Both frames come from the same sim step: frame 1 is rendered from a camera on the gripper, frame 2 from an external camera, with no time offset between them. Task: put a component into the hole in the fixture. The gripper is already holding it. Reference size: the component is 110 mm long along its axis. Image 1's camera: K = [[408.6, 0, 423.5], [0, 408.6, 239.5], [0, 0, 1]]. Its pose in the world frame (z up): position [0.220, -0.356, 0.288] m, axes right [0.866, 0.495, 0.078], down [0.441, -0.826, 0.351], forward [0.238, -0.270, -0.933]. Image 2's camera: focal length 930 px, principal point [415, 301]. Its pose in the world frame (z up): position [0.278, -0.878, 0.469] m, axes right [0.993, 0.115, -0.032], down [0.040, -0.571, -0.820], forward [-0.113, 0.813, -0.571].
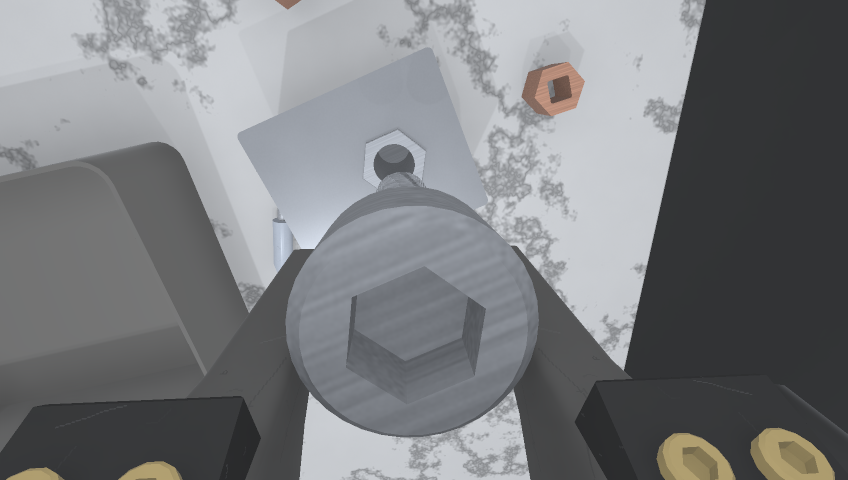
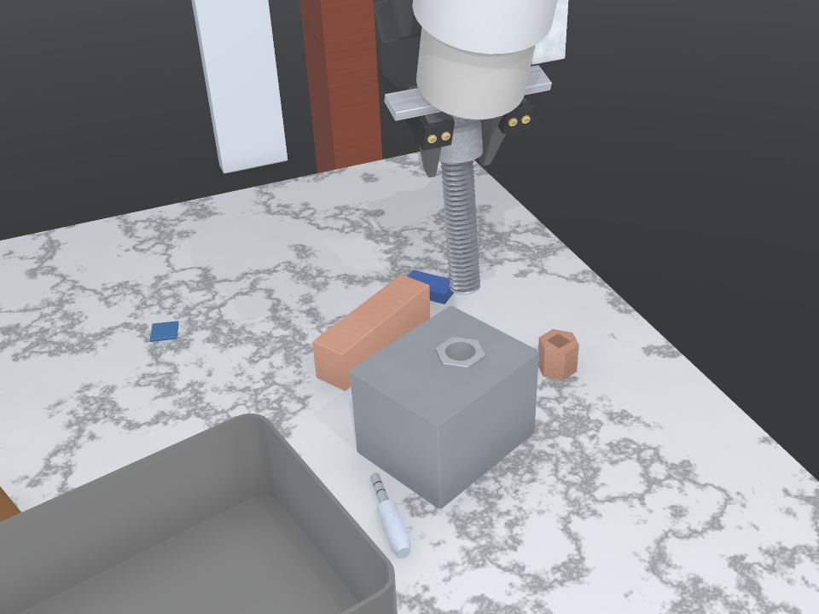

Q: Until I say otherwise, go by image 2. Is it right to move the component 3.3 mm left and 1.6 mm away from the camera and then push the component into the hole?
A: No. Swing the component's rear end 3 degrees right and 5 degrees toward the camera, pivoting on its tip. Then make that move, and push it straight in.
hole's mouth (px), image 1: [394, 164]
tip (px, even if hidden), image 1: [401, 197]
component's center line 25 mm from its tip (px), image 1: [403, 209]
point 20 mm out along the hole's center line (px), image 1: [394, 172]
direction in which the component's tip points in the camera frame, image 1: [-0.07, -0.25, 0.97]
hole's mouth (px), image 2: [460, 351]
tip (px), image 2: [465, 287]
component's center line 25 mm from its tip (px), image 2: [462, 252]
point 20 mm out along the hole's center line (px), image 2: [460, 327]
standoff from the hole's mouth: 52.6 mm
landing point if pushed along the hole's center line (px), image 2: [465, 352]
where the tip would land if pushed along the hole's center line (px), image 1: [399, 170]

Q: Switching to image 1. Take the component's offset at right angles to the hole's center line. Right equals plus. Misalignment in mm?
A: 2.3 mm
